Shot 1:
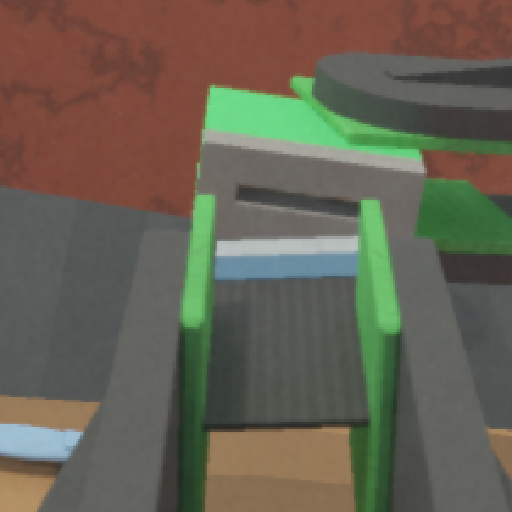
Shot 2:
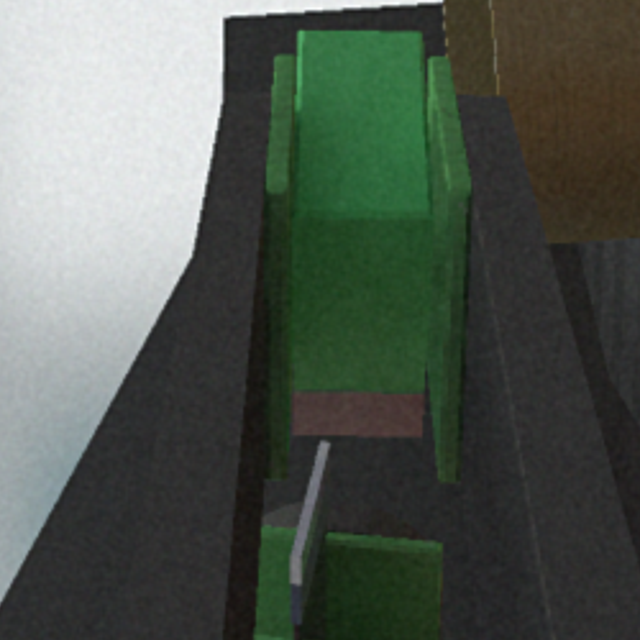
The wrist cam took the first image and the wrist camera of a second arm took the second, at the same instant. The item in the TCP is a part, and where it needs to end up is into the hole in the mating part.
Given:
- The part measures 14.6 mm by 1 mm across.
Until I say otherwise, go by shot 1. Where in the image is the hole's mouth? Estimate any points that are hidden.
(307, 203)
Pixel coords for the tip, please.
(294, 243)
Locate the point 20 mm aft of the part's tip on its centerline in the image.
(298, 325)
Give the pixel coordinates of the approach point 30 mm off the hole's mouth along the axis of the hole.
(315, 306)
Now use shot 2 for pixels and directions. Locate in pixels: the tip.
(311, 497)
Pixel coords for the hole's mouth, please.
(356, 331)
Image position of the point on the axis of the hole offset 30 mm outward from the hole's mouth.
(350, 553)
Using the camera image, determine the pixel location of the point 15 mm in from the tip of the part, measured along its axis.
(310, 595)
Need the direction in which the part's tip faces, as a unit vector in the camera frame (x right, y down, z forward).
[0.00, -0.80, -0.59]
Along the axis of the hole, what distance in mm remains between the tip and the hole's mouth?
24.7 mm
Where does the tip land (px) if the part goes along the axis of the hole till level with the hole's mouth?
(311, 312)
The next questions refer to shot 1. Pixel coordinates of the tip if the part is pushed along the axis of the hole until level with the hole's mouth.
(291, 166)
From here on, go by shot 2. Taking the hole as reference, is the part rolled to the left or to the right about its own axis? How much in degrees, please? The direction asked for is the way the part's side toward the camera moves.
10.6° left
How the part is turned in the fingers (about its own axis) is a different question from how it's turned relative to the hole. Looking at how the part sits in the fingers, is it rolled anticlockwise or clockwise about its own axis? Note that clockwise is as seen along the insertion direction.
anticlockwise
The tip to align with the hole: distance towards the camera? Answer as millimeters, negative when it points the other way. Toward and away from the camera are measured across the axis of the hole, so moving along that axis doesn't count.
+2.4
